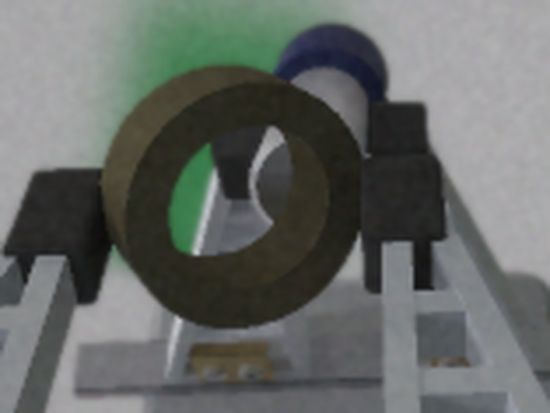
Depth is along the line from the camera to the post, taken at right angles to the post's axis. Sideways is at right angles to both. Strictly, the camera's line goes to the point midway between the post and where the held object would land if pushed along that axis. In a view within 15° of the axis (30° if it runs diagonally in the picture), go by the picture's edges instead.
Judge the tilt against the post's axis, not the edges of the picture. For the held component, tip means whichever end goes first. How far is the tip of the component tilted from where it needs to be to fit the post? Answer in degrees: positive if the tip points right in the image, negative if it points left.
-26°
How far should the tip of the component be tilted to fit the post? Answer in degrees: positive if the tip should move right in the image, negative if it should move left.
+26°
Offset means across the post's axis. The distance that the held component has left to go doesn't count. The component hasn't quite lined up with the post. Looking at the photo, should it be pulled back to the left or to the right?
It should be pulled back to the right.
